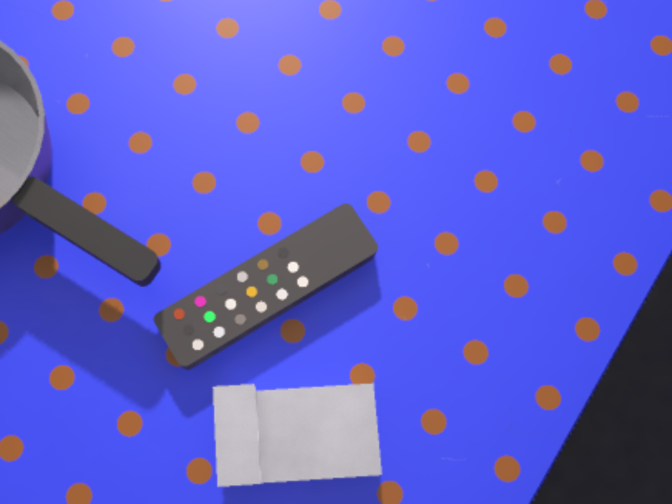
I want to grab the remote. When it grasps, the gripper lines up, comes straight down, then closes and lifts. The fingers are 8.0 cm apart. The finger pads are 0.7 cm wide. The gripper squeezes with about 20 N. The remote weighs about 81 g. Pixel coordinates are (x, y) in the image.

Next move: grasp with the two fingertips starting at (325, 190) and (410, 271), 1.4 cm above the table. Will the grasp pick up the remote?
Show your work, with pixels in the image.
Way in: clear.
The fingers overlap it by 0.2 cm from their tips.
They meet a corner or a slope.
That's too steep for friction to hold.
Answer: No.
